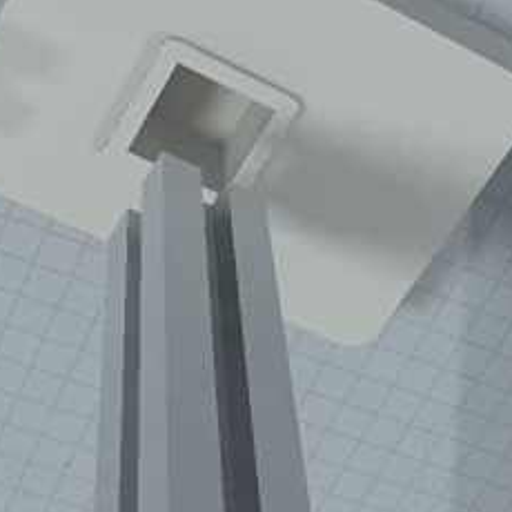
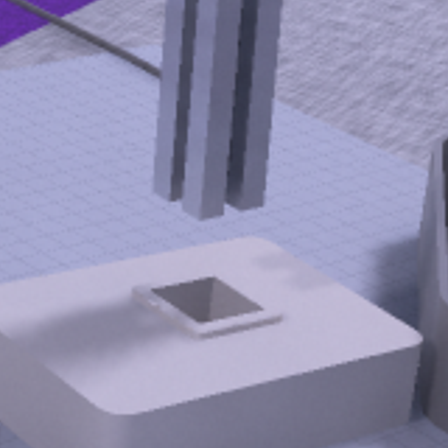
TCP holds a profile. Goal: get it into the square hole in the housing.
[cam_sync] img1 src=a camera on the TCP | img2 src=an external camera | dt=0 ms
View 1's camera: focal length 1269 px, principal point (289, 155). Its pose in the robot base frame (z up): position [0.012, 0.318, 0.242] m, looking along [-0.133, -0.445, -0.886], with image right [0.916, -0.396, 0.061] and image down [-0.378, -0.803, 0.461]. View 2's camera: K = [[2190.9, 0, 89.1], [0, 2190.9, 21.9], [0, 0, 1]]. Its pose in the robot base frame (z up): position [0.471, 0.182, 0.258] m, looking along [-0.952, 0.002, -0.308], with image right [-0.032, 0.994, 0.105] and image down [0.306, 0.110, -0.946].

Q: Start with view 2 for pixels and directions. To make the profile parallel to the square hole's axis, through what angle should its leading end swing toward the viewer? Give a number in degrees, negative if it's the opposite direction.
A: +1
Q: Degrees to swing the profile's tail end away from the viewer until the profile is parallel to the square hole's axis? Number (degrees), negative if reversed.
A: +1
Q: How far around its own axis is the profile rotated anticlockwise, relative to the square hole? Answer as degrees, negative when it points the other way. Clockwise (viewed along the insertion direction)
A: -1
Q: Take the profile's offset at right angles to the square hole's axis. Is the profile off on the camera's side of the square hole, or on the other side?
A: the other side
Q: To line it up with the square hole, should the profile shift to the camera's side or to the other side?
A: the camera's side
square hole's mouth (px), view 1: (201, 131)
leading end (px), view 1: (186, 218)
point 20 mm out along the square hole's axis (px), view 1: (200, 181)
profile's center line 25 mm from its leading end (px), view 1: (190, 303)
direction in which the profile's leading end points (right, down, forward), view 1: [-0.09, -0.49, 0.87]
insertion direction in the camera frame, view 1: [-0.06, -0.46, 0.89]
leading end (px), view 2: (207, 199)
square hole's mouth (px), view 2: (207, 299)
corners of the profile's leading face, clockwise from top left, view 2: (152, 191), (215, 177), (263, 206), (199, 221)
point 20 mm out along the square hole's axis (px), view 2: (216, 226)
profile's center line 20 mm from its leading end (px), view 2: (213, 124)
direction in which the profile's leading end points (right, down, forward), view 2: [-0.06, 0.94, 0.32]
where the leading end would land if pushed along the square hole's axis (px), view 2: (195, 291)
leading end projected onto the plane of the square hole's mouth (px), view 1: (187, 151)
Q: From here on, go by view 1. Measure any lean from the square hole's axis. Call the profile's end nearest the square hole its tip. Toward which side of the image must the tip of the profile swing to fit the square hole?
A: Right
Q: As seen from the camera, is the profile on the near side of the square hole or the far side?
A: far
